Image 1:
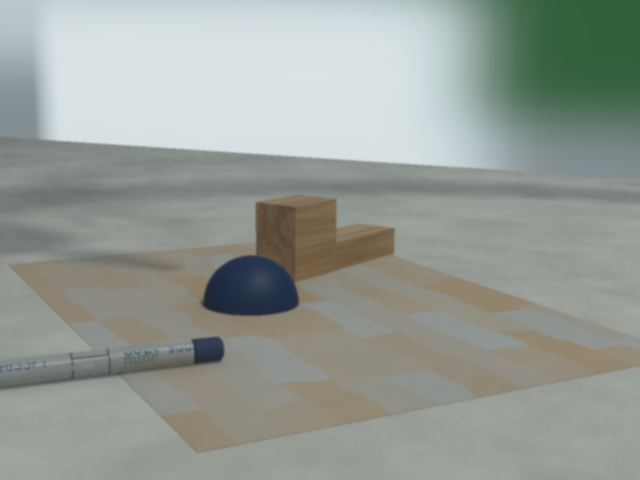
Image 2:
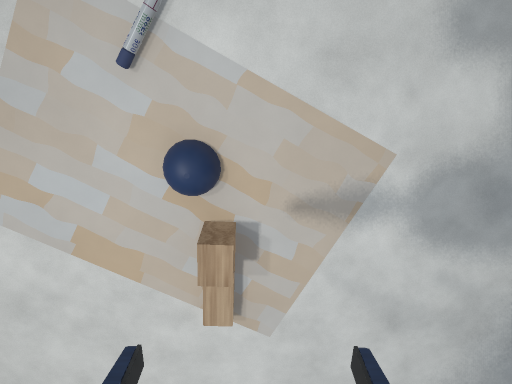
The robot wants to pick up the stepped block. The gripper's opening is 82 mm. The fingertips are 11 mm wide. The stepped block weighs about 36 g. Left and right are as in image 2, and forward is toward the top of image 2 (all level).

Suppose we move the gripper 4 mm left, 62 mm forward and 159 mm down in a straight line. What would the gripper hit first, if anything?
The dome
